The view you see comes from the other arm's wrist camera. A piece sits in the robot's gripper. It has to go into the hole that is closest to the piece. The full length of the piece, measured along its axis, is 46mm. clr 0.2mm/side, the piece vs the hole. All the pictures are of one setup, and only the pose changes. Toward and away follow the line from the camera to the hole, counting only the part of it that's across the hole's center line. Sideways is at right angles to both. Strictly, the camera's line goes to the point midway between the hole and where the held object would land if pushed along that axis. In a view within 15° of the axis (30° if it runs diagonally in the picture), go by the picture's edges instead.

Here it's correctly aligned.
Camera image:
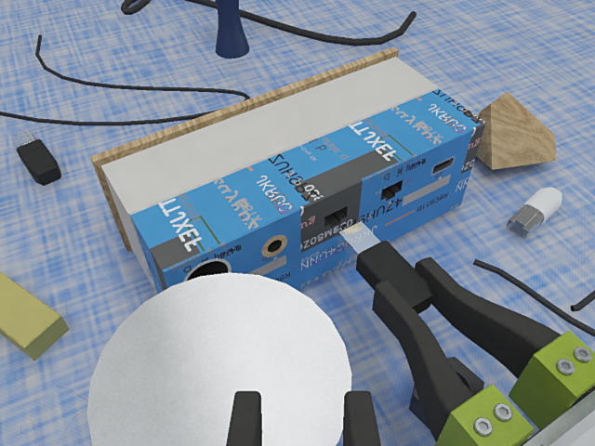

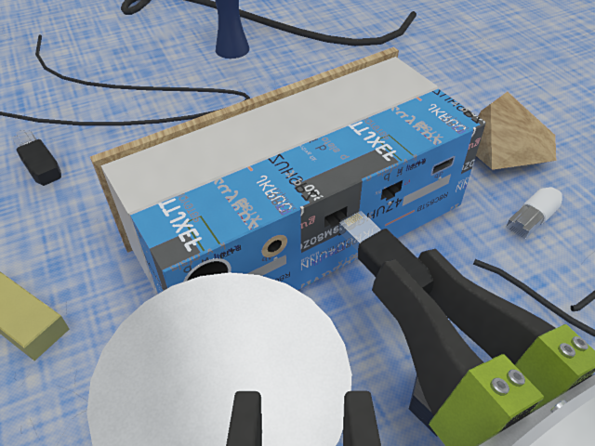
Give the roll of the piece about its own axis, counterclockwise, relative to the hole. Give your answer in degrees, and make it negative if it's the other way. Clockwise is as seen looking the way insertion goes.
3

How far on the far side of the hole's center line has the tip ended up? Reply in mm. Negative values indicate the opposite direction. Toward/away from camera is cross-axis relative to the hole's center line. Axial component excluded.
2.2

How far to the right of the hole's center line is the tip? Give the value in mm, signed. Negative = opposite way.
3.2
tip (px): (349, 221)
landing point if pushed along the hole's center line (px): (343, 213)
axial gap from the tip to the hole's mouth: 5.2 mm
